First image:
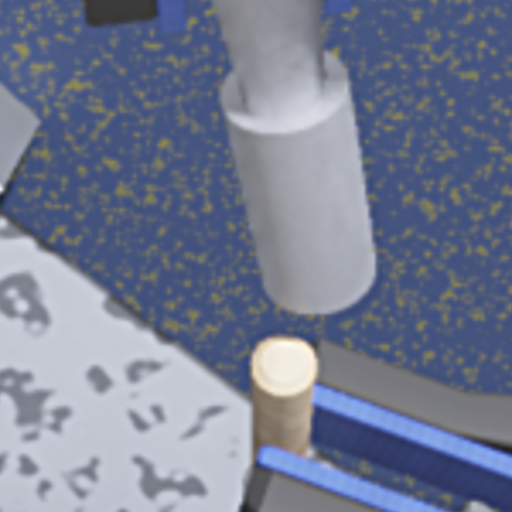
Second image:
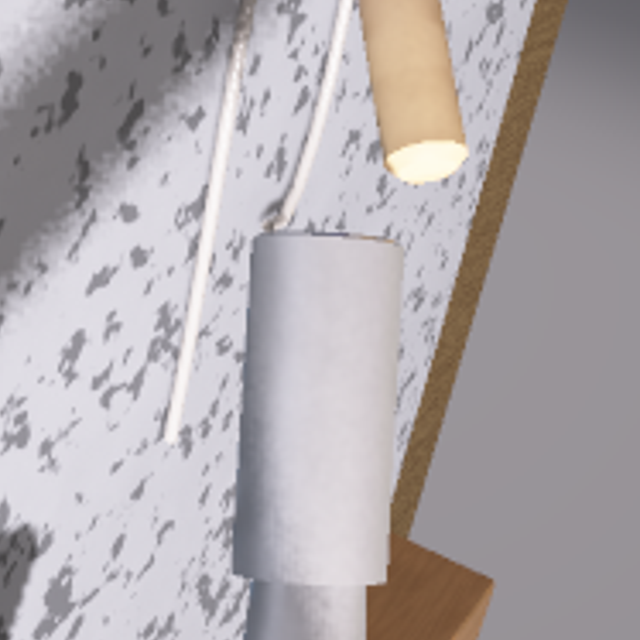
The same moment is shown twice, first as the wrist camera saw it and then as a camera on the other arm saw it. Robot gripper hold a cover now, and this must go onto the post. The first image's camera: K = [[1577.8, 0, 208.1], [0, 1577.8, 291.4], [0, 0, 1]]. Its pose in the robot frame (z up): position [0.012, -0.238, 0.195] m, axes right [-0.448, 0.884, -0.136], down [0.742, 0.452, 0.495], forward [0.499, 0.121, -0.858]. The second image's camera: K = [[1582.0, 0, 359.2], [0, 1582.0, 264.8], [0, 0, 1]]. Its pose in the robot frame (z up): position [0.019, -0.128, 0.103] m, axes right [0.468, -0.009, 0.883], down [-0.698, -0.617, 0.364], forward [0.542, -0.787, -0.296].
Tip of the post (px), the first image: x=284, y=361
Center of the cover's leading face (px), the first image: x=319, y=272
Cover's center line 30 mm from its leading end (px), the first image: x=271, y=20
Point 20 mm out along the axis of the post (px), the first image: x=289, y=264
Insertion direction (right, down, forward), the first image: [0.02, 0.43, 0.90]
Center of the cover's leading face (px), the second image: x=328, y=240
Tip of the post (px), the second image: x=427, y=170
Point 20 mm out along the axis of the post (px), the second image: x=474, y=446
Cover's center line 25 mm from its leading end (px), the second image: x=306, y=607
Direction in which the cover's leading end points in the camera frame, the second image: [0.06, -0.99, 0.10]
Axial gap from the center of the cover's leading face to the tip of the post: 4.4 mm
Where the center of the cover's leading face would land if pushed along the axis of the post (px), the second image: x=319, y=181
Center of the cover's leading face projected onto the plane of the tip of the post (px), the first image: x=317, y=293
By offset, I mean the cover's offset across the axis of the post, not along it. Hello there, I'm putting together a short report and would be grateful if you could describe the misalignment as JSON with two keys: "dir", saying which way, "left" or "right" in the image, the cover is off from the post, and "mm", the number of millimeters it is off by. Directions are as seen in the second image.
{"dir": "left", "mm": 7.6}
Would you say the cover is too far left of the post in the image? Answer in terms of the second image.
Yes
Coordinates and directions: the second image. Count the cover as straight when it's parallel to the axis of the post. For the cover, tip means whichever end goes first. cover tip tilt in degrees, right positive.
12
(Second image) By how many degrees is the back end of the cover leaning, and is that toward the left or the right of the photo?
12°, toward the left.
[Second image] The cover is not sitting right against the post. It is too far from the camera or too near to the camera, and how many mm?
Too near to the camera, by 1.3 mm.
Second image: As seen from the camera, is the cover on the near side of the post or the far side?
near
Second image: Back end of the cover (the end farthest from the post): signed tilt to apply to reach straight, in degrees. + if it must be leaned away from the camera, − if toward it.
-13°
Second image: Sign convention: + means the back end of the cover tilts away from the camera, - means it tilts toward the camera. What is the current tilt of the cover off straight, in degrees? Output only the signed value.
+13
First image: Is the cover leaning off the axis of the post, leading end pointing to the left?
No
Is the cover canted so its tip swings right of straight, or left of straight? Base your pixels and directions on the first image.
Right
